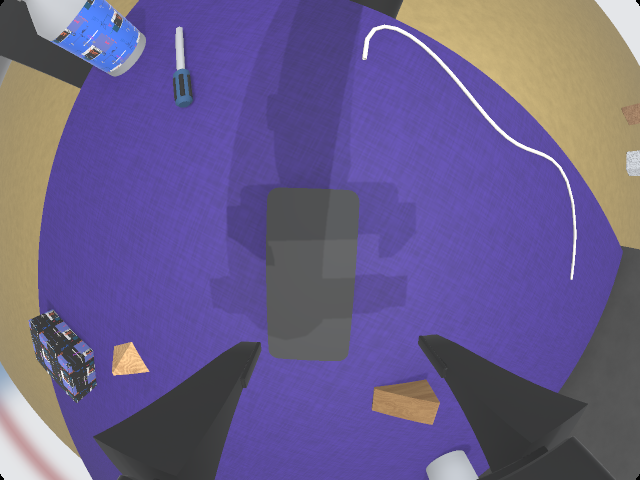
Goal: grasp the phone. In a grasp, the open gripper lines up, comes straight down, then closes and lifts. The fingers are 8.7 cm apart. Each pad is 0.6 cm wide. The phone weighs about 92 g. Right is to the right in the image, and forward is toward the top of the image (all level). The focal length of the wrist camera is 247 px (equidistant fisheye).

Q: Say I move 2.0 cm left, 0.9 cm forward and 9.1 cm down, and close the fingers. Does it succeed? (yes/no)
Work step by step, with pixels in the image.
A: Open fingertips: (261, 282) and (360, 280)
Their height above the table: 0.5 cm
Way in: clear.
The fingers overlap it by 0.4 cm from their tips.
Width at the pads: 7.6 cm
Once gripped, the pads press on it head-on.
Weight: about 92 g
Center of mass: (310, 281), 0.4 cm horizontally from the middle of where it's gripped
The pads can hold that.
Answer: yes

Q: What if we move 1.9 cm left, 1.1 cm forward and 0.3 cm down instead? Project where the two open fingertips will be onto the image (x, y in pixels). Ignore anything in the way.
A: (228, 323) and (387, 322)

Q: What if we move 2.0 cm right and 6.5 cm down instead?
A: (304, 303) and (411, 298)
